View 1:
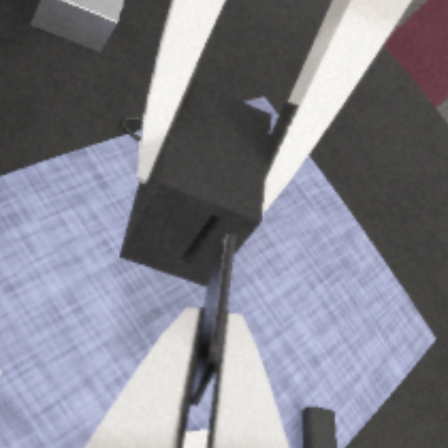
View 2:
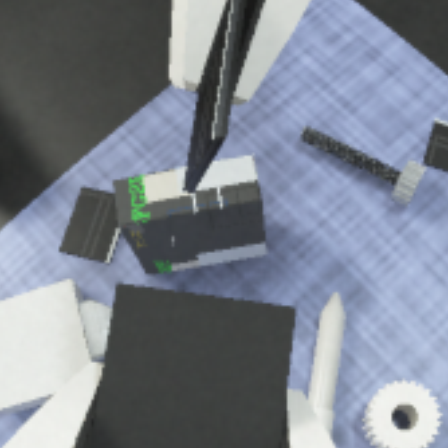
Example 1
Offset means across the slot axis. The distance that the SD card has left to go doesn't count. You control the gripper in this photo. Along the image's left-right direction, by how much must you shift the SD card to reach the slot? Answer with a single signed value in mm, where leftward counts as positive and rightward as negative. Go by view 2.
-1.0 mm
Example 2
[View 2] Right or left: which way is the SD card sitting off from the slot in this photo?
left
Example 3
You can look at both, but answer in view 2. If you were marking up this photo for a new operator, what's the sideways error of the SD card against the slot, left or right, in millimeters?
Left, 1.0 mm
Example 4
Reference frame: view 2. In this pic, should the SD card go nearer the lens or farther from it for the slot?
Farther
